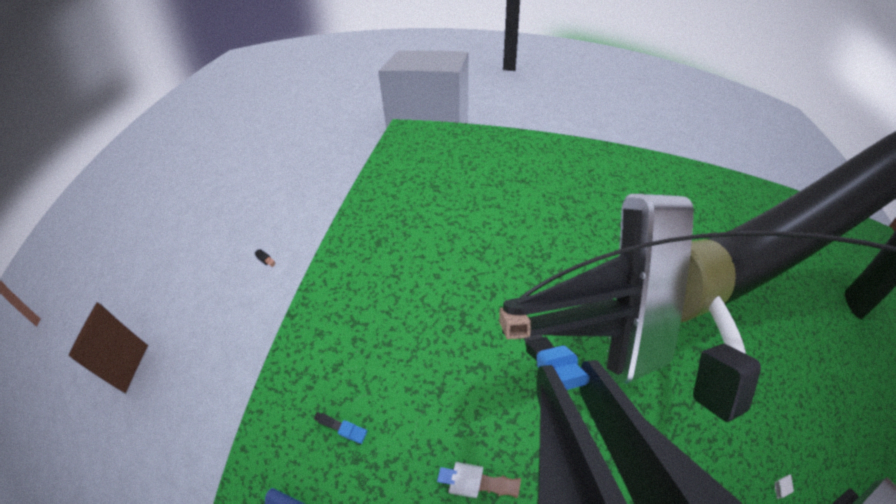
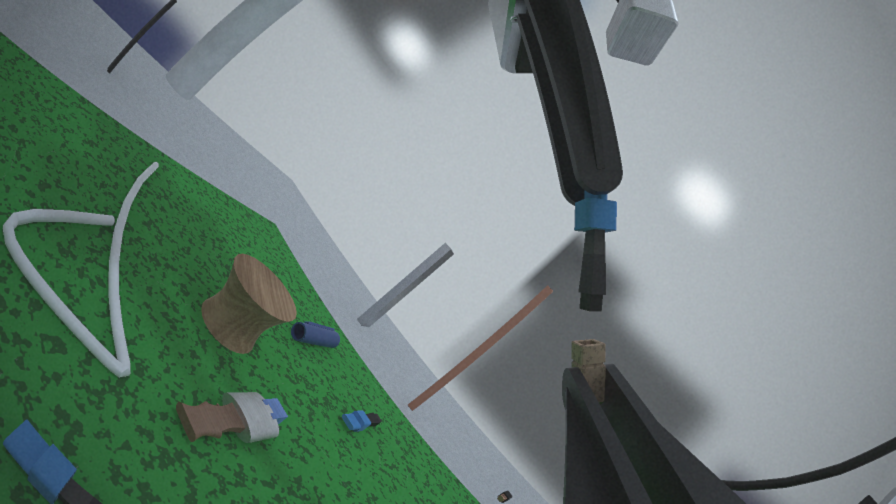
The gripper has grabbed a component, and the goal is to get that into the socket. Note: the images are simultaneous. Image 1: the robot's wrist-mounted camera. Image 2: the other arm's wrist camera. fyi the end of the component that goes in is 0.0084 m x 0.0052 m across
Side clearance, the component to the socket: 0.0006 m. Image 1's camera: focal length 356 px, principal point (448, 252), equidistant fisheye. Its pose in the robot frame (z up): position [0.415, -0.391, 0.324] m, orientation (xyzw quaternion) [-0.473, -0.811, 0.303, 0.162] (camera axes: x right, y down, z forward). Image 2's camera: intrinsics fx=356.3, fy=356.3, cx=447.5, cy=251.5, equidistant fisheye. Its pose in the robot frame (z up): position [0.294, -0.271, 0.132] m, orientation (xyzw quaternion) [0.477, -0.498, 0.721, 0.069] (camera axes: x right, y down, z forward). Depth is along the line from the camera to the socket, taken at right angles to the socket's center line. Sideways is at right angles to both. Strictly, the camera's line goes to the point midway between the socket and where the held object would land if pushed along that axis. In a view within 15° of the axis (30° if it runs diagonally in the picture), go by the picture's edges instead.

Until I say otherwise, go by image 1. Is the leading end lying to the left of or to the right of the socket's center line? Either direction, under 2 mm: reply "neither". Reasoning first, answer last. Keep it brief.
Leading end at (532, 340), socket at (518, 330)
Gap along the axis ≈ 12.5 mm
Pushed straight in, it lands at (526, 330)
Its miss has a component of 7.1 px to the right
Scale that way ≈ 1.88 px/mm
Offset = 7.1 / 1.88 = 3.8 mm
So: right

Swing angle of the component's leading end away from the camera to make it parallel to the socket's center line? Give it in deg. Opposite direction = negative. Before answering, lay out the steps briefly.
Leading end at (532, 340)
50 mm back along its center line: (572, 381)
If it were straight, that would be at (564, 395)
The difference has a component of 7.0 px nearer to the camera
At about 1.99 px/mm, that's 7.0 / 1.99 = 3.5 mm
Its rear end leans asin(3.5 / 50) = 4° that way, so its leading end points further from the camera
So: -4

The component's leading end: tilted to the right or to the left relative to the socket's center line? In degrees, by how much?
6° left

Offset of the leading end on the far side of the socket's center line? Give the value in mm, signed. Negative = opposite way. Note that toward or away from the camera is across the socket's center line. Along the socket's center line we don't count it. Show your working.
Image 1: leading end at (532, 340), socket at (518, 330)
Image 2: leading end at (590, 310), socket at (588, 342)
Let g be the gap along the axis, d the offset away from image 1's camera, and s the offset to the right in image 1
s ≈ 3.7 mm
In image 1 it looks 7.9 mm out along the axis: 0.45 g + 0.89 d - 0.02 s = 7.9
In image 2 it looks 11.6 mm out along the axis: 0.99 g - 0.12 d - 0.11 s = 11.6
Solving: g = 12.5 mm, d = 2.7 mm
So: 2.7
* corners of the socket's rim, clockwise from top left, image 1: (510, 325), (527, 324), (527, 335), (509, 336)
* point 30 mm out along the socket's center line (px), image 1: (532, 356)
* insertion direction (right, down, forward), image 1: [-0.03, -0.19, 0.98]
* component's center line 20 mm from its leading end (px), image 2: (594, 255)
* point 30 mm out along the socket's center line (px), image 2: (585, 263)
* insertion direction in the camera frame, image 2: [0.04, 0.99, -0.10]
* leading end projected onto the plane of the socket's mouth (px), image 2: (590, 343)

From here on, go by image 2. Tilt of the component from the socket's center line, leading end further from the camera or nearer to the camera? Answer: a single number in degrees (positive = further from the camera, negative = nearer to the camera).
1

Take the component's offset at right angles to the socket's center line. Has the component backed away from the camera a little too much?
No
